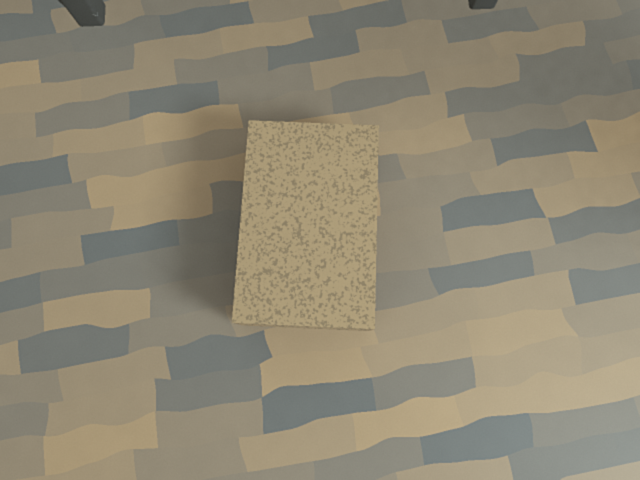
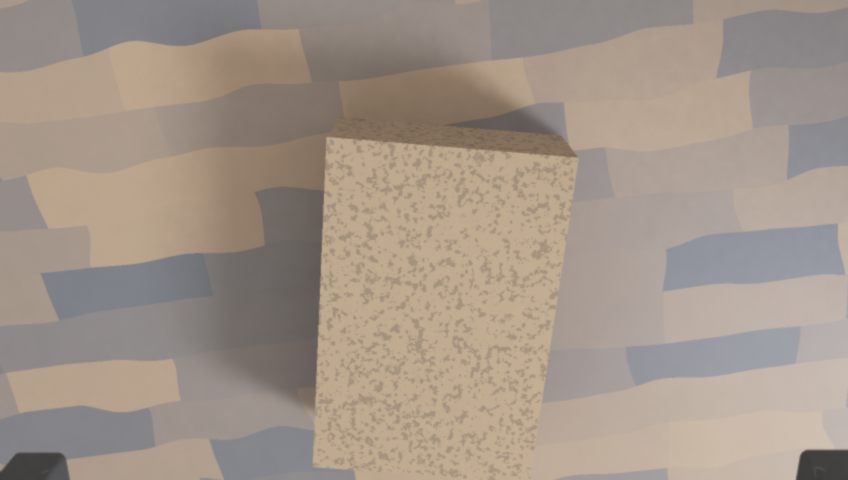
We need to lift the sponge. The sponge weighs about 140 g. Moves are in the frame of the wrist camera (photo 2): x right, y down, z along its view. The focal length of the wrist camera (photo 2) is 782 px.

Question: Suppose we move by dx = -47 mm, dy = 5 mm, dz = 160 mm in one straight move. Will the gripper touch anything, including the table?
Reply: Yes
